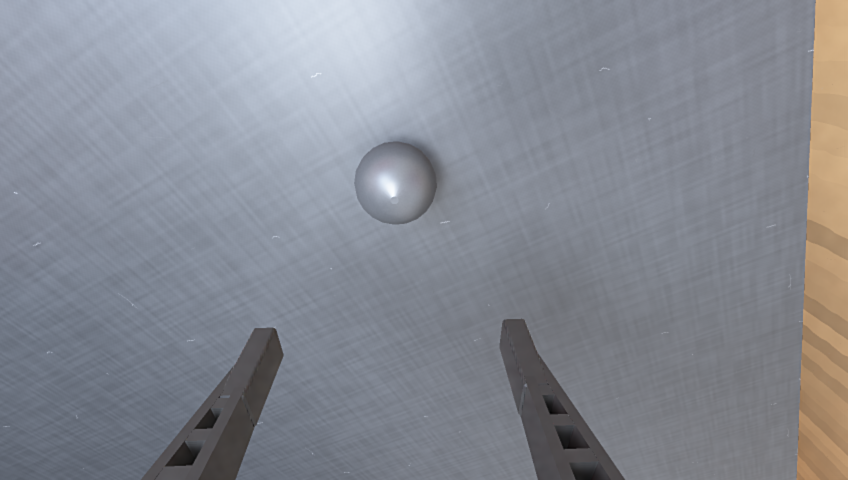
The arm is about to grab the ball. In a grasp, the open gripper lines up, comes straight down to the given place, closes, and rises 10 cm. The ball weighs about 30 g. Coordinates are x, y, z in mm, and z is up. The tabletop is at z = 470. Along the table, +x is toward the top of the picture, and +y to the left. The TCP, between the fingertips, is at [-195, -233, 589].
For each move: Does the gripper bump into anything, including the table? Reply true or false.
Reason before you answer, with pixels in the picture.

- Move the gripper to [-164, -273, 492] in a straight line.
Path of the gripper's tip: [391, 337] to [468, 167]
Height above the table: 119 mm to 22 mm
After 85 mm, a finger hits the ball at [378, 198].
Answer: true
